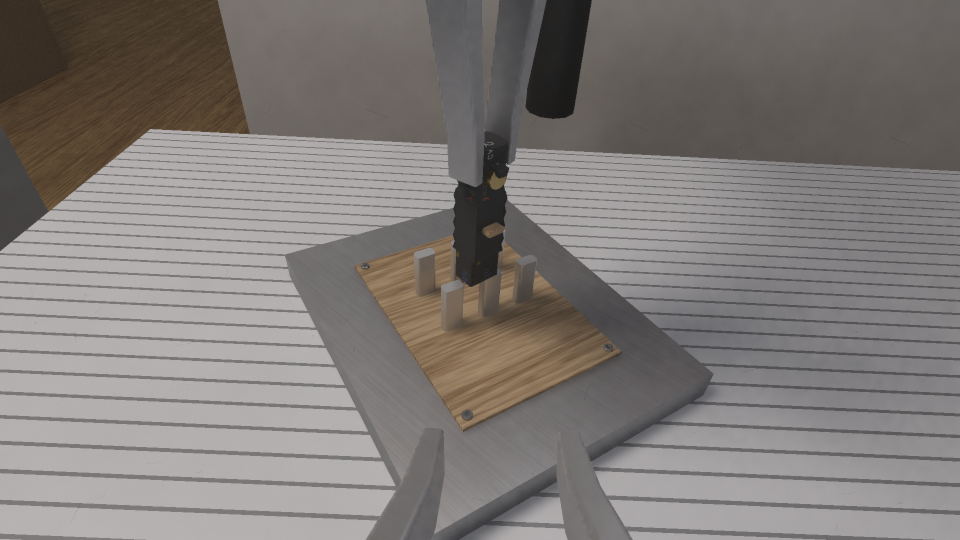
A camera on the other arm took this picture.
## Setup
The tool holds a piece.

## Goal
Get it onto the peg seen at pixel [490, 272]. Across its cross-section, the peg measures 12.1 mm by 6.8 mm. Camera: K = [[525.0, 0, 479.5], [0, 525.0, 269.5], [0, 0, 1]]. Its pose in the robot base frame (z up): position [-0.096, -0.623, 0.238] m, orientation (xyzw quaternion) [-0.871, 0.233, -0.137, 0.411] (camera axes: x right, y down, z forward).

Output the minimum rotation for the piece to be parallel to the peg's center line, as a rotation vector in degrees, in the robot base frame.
[0, 0, 0]
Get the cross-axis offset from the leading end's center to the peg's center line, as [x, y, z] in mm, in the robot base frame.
[9.3, -0.8, 0.0]
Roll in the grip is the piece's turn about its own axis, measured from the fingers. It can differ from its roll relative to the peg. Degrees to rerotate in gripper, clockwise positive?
-16°
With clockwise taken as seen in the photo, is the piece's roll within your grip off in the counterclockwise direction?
No
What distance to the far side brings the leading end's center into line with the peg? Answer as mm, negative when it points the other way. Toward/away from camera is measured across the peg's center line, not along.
+4.5
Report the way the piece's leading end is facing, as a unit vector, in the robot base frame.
[0.00, 0.00, -1.00]
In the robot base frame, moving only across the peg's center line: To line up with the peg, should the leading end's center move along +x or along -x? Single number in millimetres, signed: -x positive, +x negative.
-9.3
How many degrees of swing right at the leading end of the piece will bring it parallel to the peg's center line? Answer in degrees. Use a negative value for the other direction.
0
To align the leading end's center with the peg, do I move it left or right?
Right
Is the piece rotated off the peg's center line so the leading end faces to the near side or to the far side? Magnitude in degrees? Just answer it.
0°
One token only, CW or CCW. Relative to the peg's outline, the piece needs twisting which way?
CW
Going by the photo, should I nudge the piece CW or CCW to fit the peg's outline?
Nudge it 8° CW.
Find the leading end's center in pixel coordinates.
(476, 274)
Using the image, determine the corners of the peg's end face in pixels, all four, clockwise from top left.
(478, 272), (496, 266), (503, 272), (485, 279)
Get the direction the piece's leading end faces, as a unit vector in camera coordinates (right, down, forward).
[-0.05, 0.78, 0.62]
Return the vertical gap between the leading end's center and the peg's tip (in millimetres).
1.5 mm
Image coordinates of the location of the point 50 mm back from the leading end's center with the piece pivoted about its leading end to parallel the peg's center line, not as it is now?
(480, 196)
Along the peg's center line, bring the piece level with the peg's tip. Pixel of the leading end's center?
(476, 276)
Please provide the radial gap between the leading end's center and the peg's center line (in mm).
9.3 mm
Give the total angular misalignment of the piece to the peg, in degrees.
0°
